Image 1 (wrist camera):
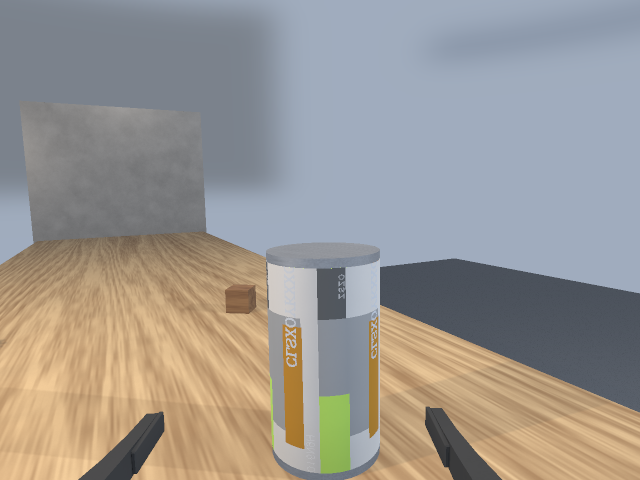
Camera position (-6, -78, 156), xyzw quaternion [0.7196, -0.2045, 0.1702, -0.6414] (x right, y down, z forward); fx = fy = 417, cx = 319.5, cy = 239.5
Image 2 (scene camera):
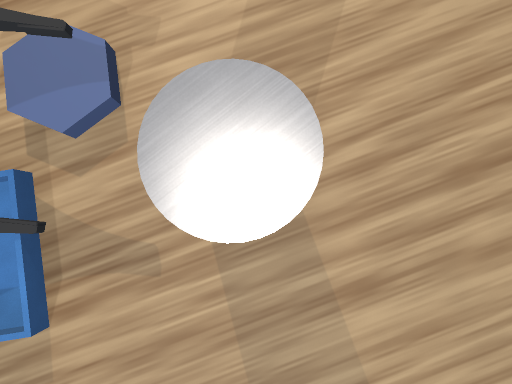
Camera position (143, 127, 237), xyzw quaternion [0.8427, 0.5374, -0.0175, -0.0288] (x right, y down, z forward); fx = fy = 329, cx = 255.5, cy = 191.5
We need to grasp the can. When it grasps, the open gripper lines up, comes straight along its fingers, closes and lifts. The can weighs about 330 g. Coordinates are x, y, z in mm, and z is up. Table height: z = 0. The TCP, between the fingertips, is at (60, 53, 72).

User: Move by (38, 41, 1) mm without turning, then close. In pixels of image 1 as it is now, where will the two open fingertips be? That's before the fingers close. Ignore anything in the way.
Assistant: (228, 357) and (421, 354)

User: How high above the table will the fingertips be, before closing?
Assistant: 74 mm

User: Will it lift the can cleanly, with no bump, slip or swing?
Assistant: No

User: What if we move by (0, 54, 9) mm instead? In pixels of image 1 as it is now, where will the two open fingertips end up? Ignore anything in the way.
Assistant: (141, 350) and (343, 346)

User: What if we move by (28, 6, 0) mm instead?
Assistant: (231, 394) and (463, 389)

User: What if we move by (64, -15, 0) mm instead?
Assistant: (331, 392) and (562, 388)

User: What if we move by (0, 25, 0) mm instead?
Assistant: (152, 392) and (381, 388)

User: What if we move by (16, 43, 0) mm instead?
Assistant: (181, 369) and (383, 365)

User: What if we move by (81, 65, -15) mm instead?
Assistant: (285, 355) and (445, 352)
